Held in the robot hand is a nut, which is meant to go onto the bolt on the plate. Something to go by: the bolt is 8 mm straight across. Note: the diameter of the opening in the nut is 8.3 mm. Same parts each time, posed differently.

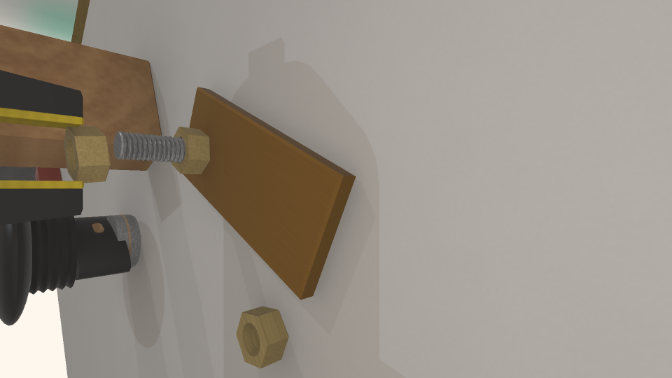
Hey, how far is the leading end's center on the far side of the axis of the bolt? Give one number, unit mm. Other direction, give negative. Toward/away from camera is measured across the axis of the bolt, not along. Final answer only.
0.3

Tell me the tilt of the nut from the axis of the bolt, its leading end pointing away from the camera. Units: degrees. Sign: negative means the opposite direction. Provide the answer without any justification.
2
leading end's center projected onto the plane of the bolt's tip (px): (116, 154)

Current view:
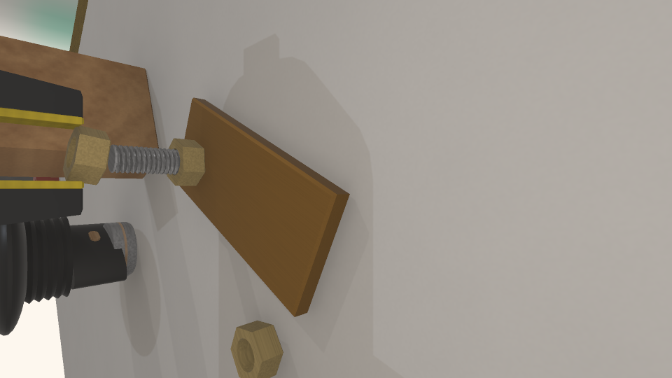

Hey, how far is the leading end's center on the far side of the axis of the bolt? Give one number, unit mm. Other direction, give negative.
0.0

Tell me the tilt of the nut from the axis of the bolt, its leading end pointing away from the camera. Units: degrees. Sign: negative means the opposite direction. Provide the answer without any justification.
0
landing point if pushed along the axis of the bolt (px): (111, 158)
